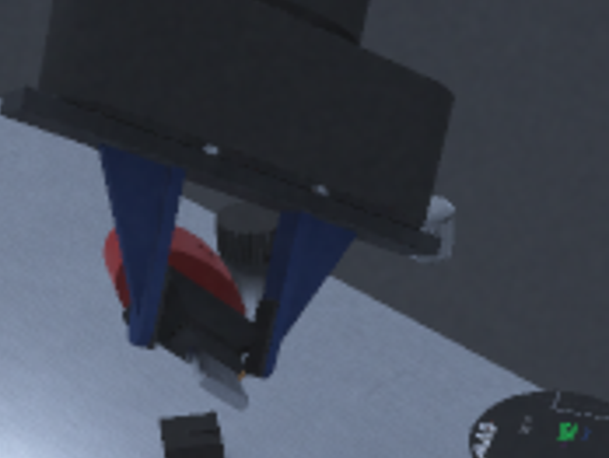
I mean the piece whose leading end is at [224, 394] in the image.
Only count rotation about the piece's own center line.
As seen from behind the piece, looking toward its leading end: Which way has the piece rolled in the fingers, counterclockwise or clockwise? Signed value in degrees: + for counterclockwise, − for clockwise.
+17

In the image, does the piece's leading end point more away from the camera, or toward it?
toward
